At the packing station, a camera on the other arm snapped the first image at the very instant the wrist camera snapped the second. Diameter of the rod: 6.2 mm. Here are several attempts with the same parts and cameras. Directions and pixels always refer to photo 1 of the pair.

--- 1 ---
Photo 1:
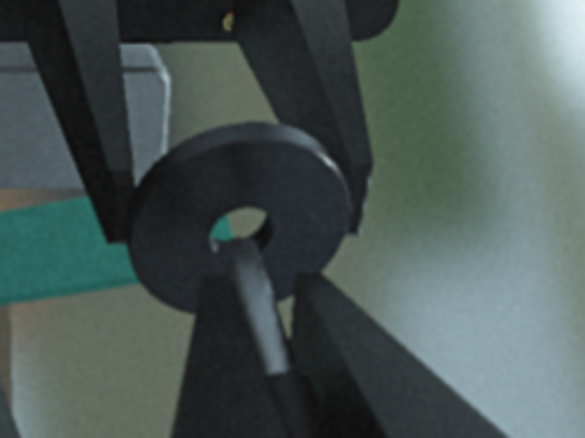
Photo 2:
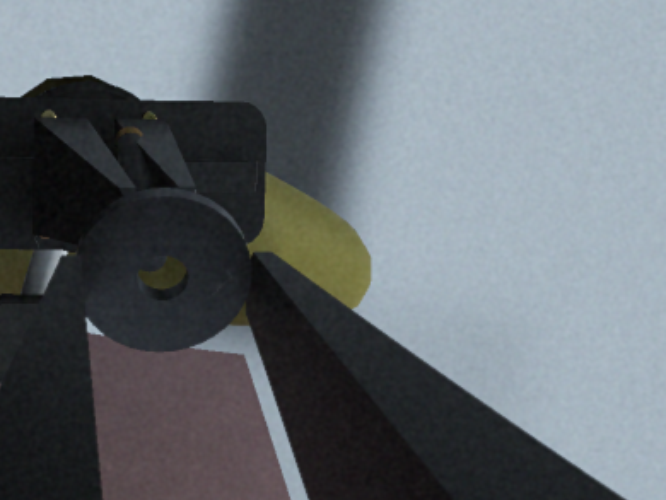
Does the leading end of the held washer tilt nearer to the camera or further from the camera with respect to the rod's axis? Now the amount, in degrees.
1.1° further

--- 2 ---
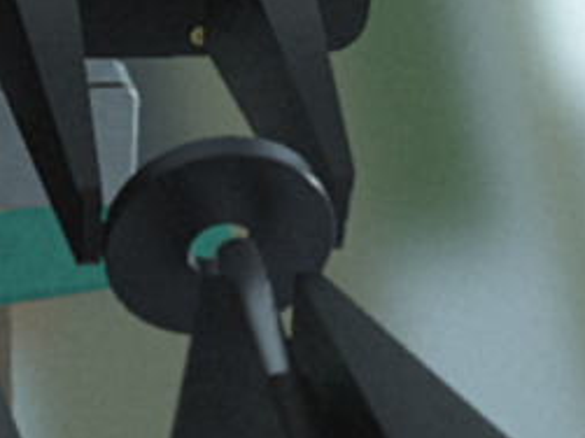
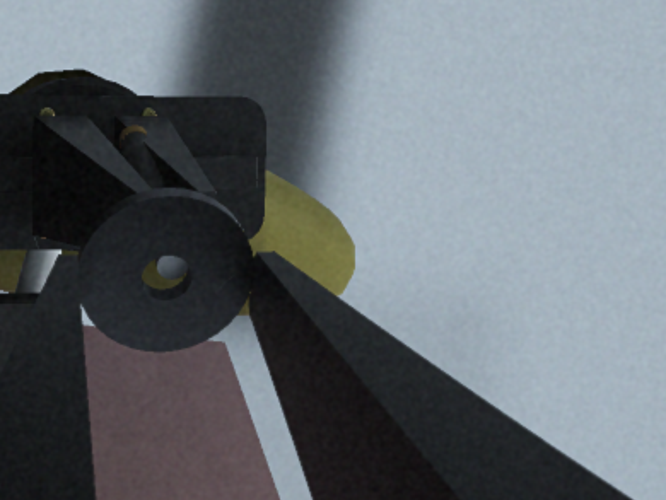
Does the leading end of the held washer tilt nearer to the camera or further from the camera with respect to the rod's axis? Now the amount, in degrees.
0.9° nearer

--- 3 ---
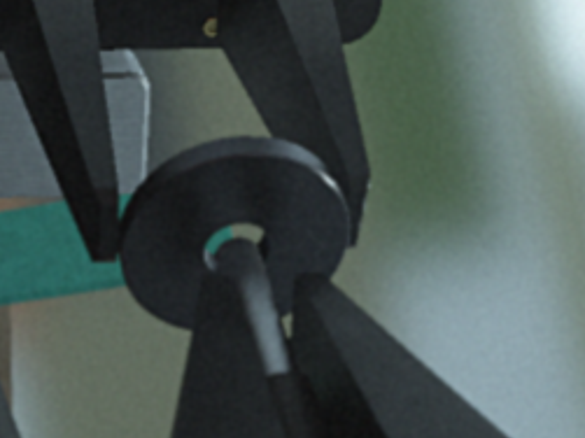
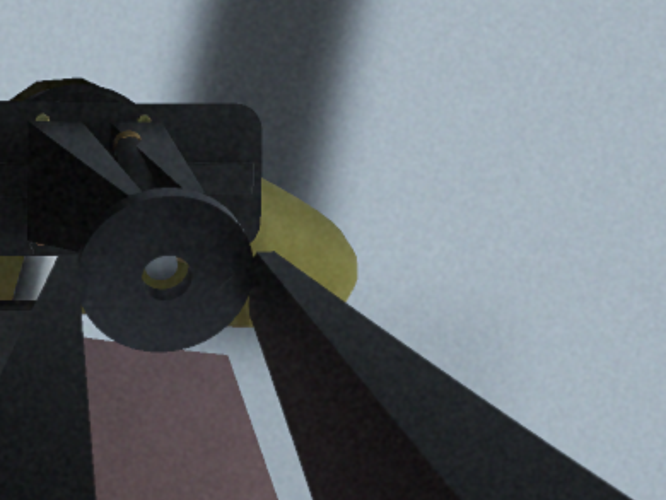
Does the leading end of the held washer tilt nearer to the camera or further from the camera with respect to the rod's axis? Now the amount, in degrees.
0.2° nearer

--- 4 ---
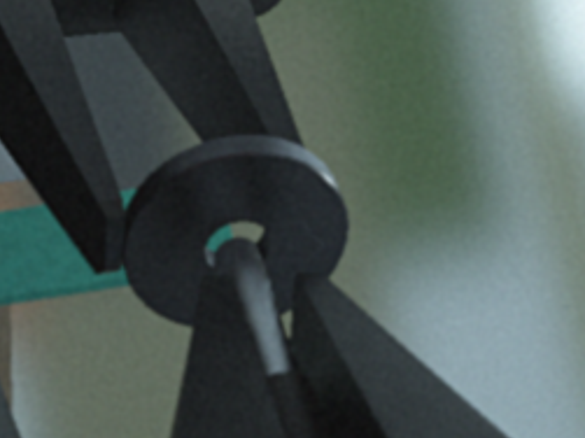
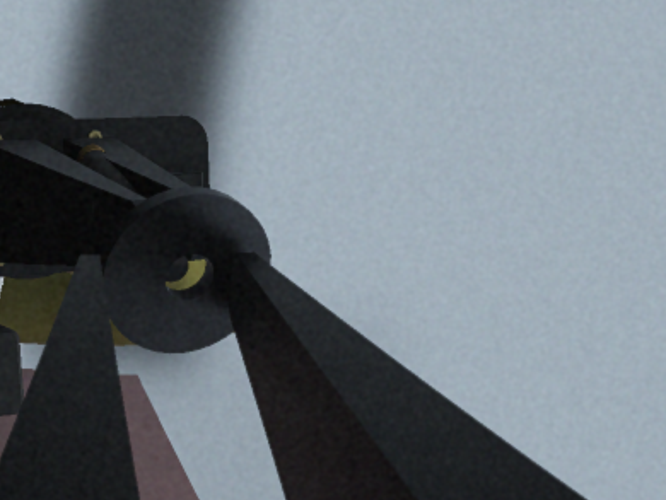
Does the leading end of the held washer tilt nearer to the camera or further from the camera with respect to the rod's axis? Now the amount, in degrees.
0.0°

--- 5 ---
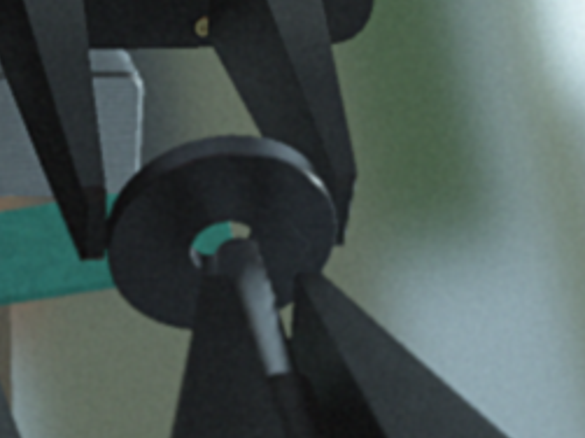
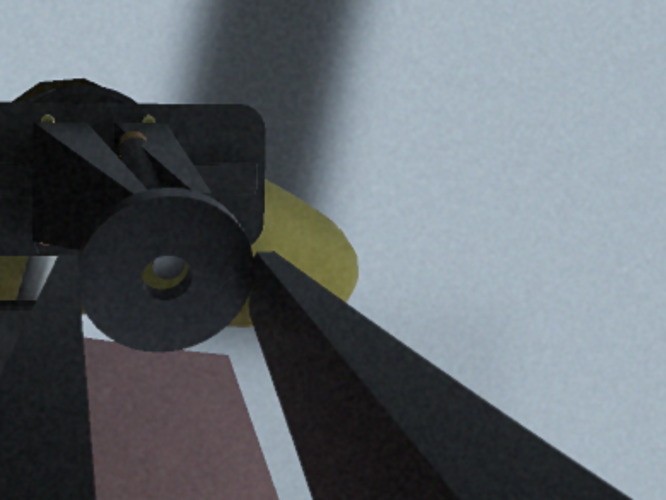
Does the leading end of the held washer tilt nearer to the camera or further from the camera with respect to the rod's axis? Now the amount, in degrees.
0.1° nearer
